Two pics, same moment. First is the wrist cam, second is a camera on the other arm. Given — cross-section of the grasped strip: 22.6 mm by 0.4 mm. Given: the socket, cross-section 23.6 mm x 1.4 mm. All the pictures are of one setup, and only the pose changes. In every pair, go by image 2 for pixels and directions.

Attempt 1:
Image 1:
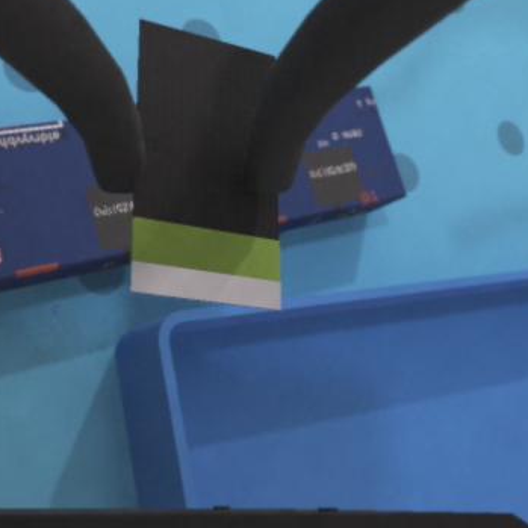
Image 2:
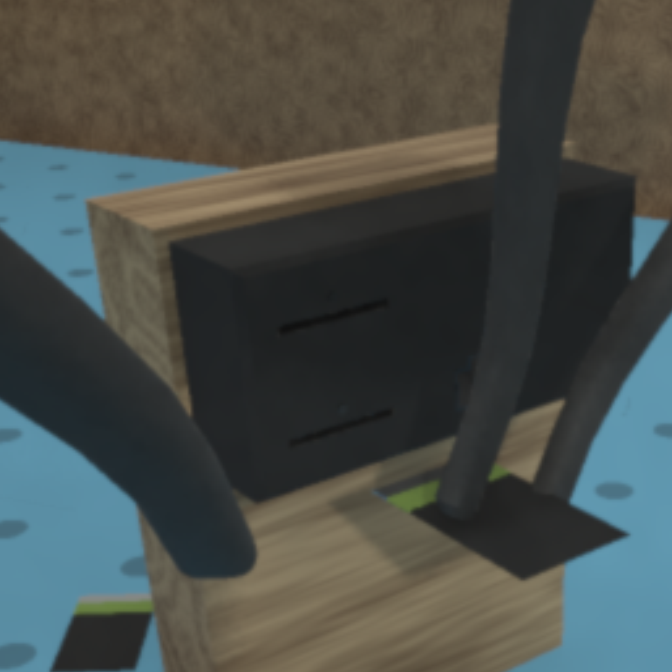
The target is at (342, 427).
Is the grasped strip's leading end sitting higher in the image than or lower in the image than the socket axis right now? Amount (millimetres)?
higher, 0.1 mm

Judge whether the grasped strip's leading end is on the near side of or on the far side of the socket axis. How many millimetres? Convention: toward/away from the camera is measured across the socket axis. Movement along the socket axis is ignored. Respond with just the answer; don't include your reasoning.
near side, 0.3 mm

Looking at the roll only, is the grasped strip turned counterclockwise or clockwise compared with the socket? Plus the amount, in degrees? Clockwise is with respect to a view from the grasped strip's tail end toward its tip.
0.0°

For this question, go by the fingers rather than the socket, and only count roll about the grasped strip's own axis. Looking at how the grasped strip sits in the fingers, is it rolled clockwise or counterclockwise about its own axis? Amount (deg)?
counterclockwise, 27.6°

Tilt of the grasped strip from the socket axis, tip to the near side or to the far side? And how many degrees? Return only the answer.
far side, 0.2°
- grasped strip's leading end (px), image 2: (425, 472)
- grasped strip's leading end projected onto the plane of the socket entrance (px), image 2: (342, 426)

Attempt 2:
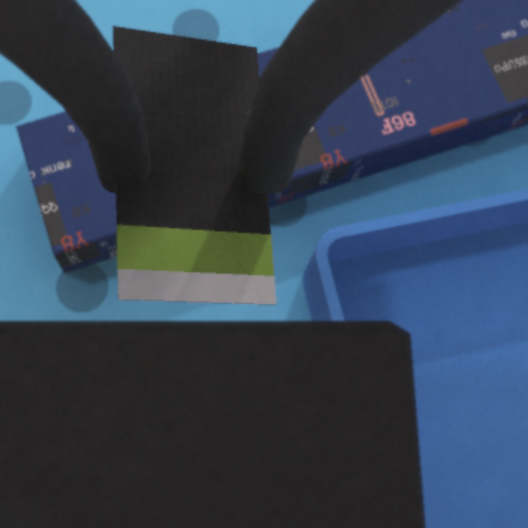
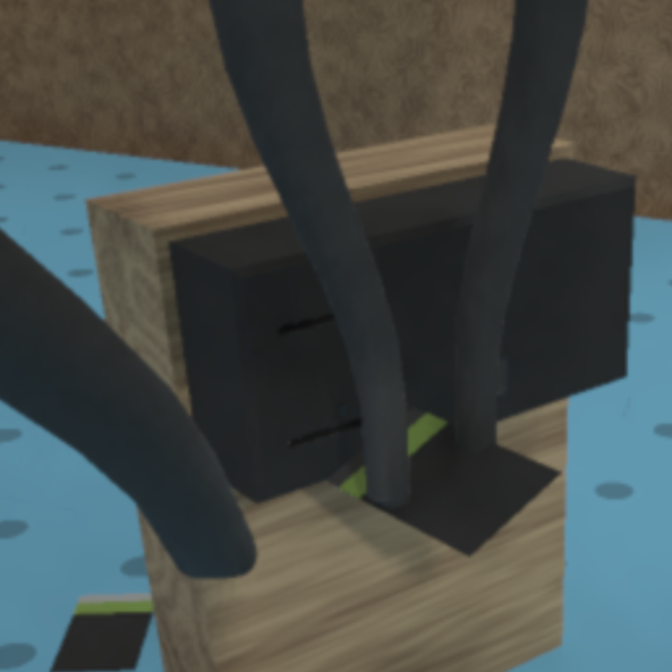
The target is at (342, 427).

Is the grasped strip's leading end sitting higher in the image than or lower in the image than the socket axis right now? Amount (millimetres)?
lower, 0.2 mm

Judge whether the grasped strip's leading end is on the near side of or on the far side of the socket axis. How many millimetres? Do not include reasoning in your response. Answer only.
far side, 0.3 mm

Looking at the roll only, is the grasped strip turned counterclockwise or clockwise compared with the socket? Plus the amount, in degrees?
counterclockwise, 21.1°

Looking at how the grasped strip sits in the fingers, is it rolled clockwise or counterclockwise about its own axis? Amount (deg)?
counterclockwise, 21.1°

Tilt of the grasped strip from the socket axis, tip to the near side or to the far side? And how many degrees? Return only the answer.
near side, 1.5°
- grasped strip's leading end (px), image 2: (370, 444)
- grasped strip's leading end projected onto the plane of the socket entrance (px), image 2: (343, 429)

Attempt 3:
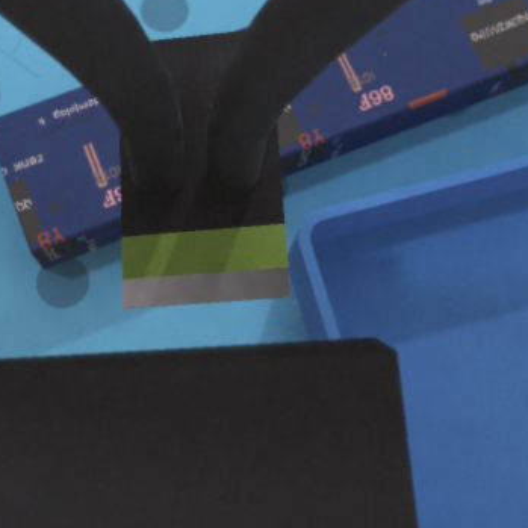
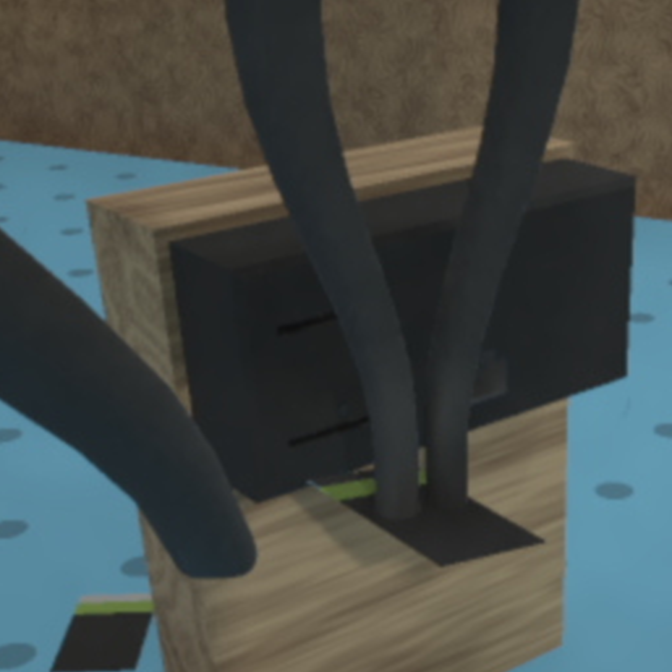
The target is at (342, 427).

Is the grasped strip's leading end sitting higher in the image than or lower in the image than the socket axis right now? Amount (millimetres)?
lower, 5.6 mm

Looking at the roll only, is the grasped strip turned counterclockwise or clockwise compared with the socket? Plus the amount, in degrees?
clockwise, 8.5°

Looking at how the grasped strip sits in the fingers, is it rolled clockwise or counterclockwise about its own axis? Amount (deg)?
clockwise, 8.5°

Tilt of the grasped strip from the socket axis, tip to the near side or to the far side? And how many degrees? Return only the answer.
far side, 0.3°
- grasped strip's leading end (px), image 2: (360, 471)
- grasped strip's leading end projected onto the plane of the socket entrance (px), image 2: (328, 453)

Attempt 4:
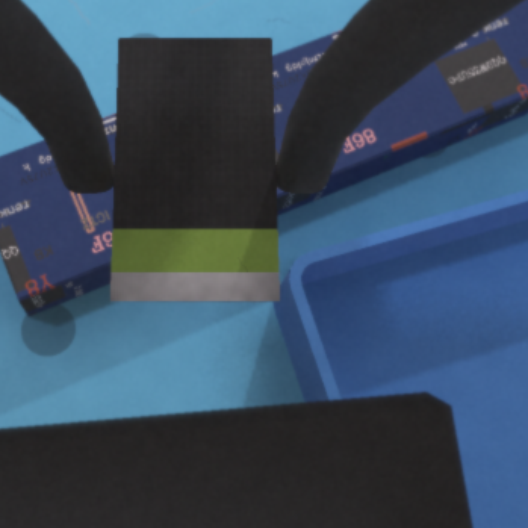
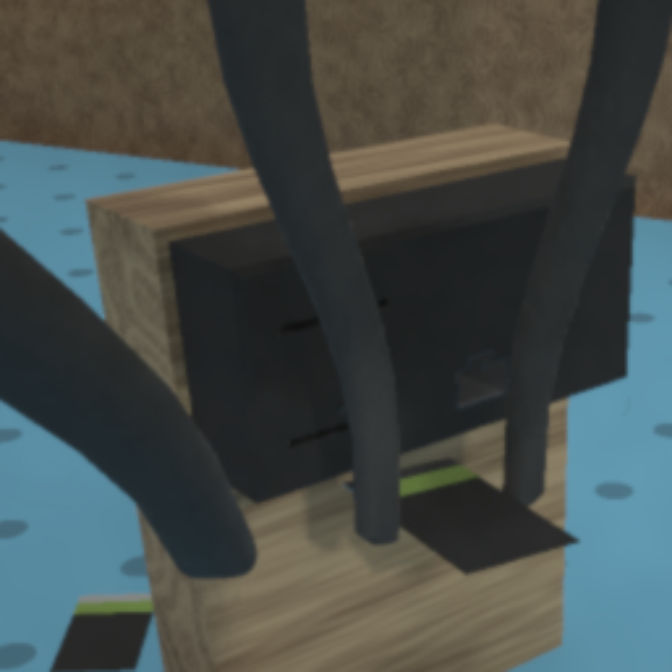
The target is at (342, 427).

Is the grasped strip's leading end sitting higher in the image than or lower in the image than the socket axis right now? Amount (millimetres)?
lower, 2.1 mm

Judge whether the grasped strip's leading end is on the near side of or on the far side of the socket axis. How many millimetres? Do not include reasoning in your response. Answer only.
far side, 1.6 mm

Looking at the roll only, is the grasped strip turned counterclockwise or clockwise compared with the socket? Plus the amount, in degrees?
clockwise, 3.1°

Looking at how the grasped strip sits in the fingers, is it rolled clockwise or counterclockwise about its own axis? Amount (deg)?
0.0°

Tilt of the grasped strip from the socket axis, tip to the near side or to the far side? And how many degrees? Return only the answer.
far side, 4.0°
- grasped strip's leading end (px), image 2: (397, 470)
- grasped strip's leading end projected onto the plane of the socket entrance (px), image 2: (343, 440)

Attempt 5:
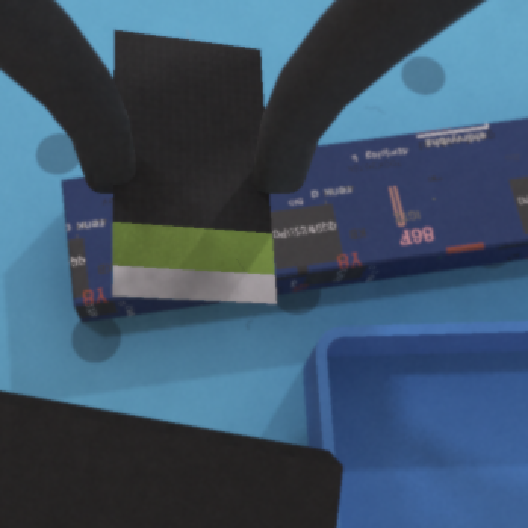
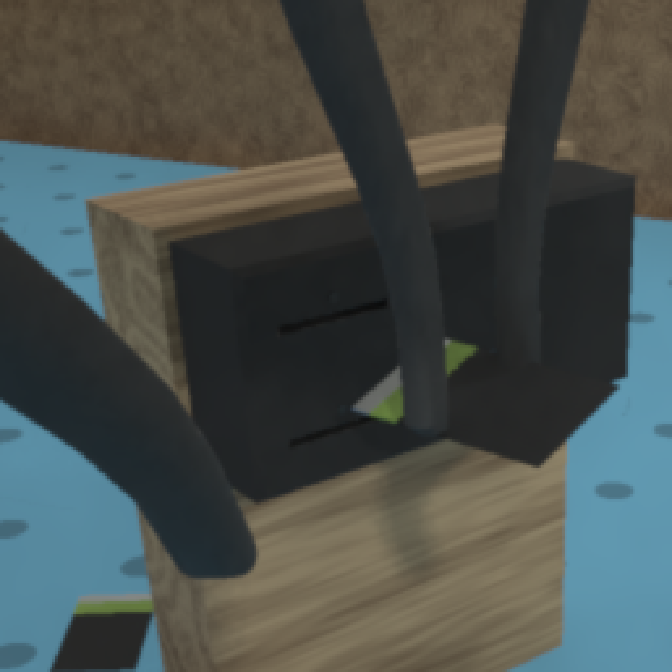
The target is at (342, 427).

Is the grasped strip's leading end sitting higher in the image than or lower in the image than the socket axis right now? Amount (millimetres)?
higher, 13.1 mm

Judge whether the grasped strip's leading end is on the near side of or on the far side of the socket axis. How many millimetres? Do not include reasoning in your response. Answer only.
near side, 10.0 mm

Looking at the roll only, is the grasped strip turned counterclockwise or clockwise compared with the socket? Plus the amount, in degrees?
counterclockwise, 16.5°

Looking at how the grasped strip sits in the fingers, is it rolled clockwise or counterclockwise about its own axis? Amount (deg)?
counterclockwise, 16.7°

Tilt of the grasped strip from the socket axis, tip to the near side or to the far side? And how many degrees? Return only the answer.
near side, 9.0°
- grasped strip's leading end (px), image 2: (394, 372)
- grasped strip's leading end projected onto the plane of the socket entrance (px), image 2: (335, 344)

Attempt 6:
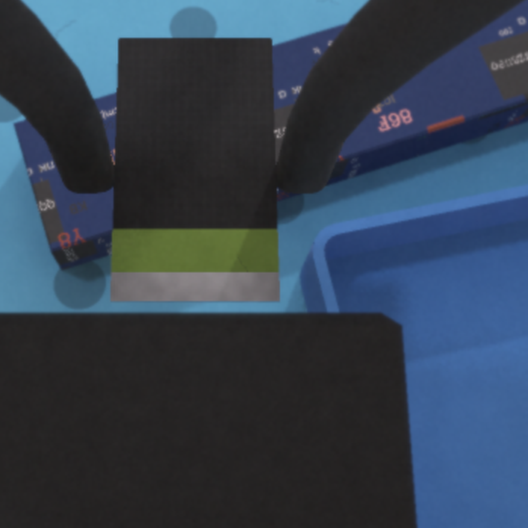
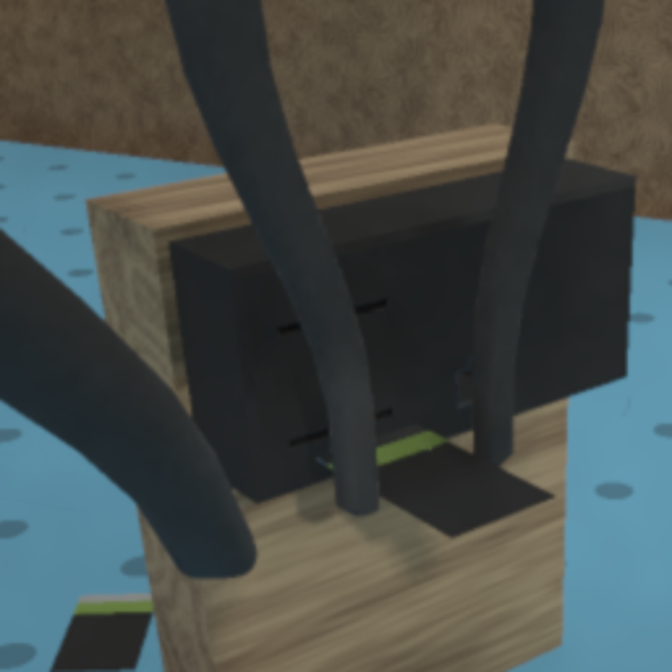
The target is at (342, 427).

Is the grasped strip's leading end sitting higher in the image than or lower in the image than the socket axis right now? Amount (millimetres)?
0.0 mm

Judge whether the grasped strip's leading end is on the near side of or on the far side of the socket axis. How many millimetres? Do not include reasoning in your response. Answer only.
0.0 mm

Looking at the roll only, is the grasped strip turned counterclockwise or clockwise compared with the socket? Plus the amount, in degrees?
0.0°

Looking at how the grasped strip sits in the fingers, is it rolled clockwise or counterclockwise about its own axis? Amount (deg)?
0.0°

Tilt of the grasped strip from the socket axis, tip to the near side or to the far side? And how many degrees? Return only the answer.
0.0°
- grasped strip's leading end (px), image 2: (367, 441)
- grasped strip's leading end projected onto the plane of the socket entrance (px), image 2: (342, 427)
